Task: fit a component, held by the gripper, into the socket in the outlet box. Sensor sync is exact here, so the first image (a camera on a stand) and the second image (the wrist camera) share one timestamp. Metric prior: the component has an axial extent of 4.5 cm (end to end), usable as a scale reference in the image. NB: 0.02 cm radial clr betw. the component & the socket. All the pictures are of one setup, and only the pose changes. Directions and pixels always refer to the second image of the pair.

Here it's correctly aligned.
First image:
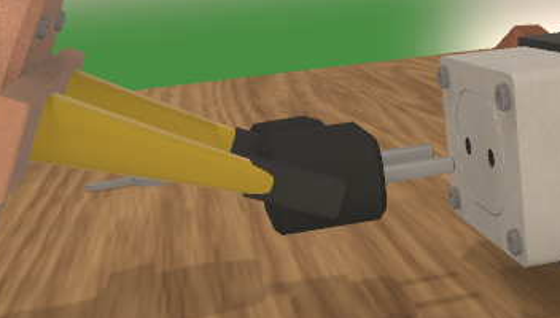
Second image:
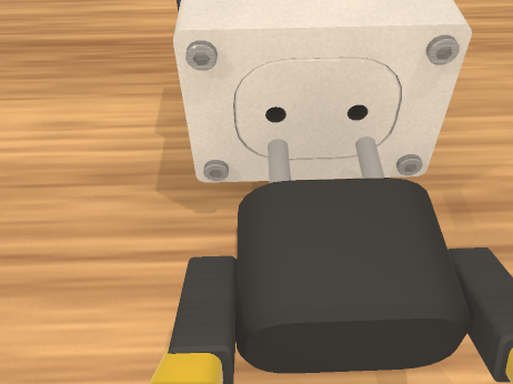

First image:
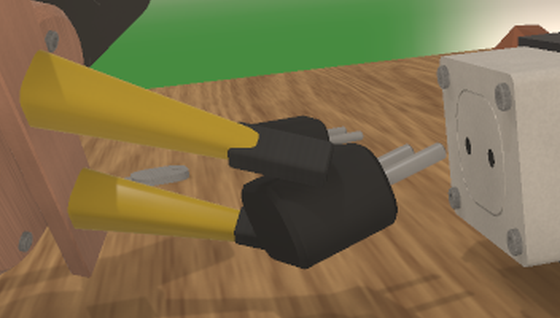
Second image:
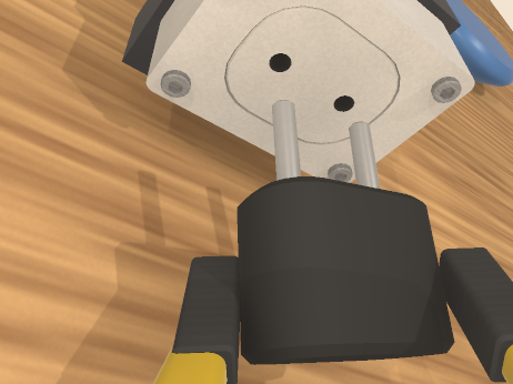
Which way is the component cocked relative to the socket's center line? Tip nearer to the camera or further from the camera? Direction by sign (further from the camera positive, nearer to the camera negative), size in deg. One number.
-19

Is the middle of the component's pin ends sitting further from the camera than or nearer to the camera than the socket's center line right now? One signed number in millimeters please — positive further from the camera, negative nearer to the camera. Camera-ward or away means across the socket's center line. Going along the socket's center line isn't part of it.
-2.4

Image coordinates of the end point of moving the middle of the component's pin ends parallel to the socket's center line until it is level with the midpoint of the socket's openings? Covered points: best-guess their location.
(315, 75)

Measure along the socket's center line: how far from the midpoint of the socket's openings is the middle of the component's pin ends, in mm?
13.6 mm
